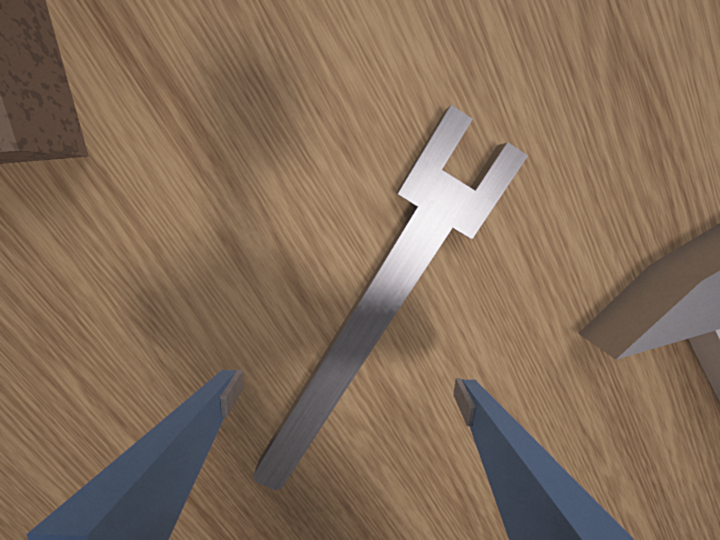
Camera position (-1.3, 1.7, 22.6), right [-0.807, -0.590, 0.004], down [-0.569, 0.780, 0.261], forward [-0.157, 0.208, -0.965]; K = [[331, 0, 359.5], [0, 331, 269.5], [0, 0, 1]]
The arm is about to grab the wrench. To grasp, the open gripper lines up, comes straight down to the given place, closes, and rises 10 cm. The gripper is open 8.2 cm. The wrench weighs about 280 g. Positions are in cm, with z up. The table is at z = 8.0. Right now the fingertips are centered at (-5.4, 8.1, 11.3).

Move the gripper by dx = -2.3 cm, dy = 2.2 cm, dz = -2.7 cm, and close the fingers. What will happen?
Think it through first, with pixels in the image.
Open fingertips: (278, 403) and (444, 409)
Their height above the table: 0.6 cm
Way in: clear.
The fingers overlap it by 0.3 cm from their tips.
Width at the pads: 1.9 cm
Once gripped, the pads press on it about 15° from head-on.
Weight: about 280 g
Center of mass: (370, 314), 5.5 cm horizontally from the middle of where it's gripped
That's more twist than the pads can resist.
Answer: It swings in the fingers, since they grip too far from its center of mass.

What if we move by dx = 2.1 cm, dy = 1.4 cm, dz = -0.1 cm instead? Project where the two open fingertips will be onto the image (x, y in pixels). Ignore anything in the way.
(179, 376) and (389, 384)

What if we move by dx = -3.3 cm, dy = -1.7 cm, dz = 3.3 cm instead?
(331, 459) and (603, 468)

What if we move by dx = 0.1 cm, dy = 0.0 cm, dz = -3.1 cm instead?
(264, 339) and (434, 346)

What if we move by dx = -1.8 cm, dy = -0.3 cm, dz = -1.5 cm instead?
(294, 375) and (480, 382)
